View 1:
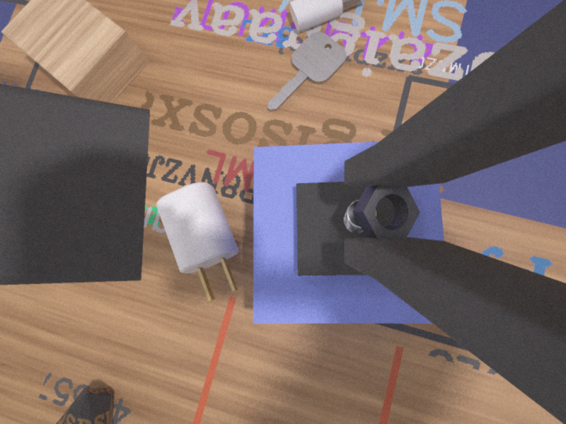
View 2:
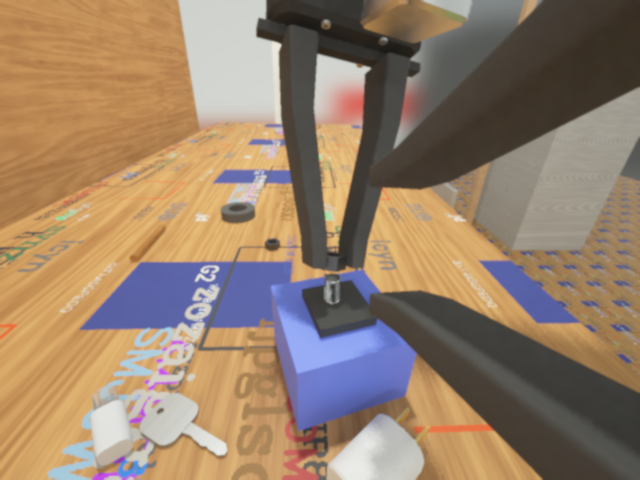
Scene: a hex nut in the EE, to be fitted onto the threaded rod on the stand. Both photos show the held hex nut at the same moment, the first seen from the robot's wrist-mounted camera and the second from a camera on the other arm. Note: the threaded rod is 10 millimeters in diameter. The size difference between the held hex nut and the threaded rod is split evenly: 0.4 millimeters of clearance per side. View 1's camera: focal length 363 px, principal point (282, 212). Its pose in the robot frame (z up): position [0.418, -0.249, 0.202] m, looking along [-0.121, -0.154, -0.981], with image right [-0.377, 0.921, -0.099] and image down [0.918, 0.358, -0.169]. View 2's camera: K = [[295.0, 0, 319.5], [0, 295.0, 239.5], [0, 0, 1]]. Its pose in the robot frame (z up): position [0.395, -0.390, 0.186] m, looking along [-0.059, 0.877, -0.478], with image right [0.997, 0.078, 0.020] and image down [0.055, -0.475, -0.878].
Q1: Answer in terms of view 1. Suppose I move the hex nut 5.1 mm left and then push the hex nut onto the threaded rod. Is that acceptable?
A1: No. Swing the hex nut's rear end 17.1 degrees left and 9.6 degrees up in the image, pivoting on its leading end. Then make that move, and guide it straight on.
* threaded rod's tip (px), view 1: (361, 213)
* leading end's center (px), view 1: (379, 211)
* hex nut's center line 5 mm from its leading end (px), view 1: (386, 211)
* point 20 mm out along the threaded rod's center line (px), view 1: (370, 201)
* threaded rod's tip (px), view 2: (333, 277)
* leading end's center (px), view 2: (330, 268)
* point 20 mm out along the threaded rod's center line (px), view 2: (334, 249)
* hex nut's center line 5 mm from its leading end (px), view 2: (331, 260)
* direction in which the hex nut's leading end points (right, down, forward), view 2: [-0.09, 0.98, 0.16]
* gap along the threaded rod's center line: 3.7 mm
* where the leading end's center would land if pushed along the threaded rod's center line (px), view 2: (330, 273)
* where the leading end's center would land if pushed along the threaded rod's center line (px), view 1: (377, 213)
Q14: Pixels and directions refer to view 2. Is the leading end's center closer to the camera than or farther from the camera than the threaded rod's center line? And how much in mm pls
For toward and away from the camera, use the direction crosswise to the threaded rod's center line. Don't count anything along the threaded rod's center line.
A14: farther, 4.8 mm
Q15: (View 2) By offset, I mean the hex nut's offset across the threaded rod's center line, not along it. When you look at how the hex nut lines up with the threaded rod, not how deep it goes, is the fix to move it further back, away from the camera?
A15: No
